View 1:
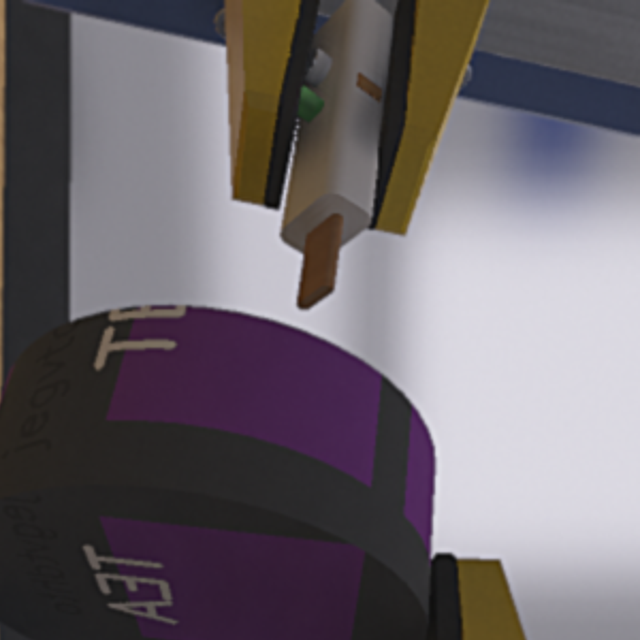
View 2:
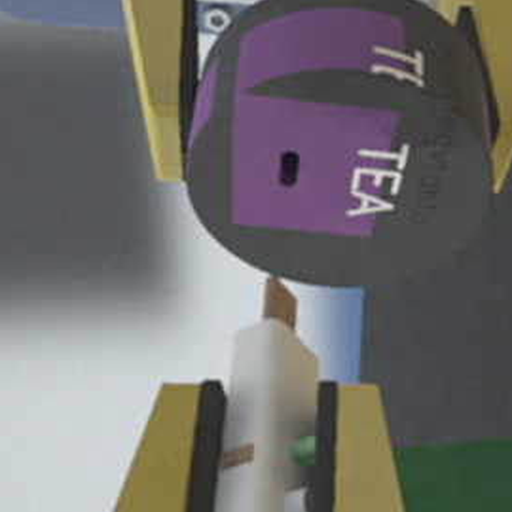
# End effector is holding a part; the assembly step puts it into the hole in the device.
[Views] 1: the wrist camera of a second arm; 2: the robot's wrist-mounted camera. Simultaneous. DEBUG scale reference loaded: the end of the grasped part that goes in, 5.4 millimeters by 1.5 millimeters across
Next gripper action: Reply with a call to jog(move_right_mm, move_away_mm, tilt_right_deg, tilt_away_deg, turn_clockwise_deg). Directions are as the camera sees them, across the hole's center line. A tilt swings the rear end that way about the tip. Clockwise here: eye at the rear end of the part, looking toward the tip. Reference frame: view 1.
jog(0.0, -1.2, 1, 6, 37)
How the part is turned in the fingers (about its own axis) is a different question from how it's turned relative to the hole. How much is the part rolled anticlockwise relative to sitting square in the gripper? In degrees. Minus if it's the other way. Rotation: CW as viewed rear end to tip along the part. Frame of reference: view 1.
29
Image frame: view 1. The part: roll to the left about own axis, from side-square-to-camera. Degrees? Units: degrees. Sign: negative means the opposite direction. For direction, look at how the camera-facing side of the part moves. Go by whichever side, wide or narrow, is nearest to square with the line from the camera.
-33
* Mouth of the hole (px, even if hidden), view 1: (294, 435)
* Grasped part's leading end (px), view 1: (314, 298)
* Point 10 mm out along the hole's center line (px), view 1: (307, 347)
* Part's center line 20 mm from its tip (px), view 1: (336, 145)
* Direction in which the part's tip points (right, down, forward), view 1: [-0.12, 0.91, -0.40]
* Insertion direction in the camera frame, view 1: [-0.12, 0.86, -0.50]
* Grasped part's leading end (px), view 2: (281, 289)
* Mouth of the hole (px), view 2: (289, 170)
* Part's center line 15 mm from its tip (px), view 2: (274, 398)
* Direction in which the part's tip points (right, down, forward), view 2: [-0.01, -0.79, 0.62]
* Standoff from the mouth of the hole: 17 mm
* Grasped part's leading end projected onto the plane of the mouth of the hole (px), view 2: (289, 177)
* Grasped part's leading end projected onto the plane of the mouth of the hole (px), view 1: (293, 442)
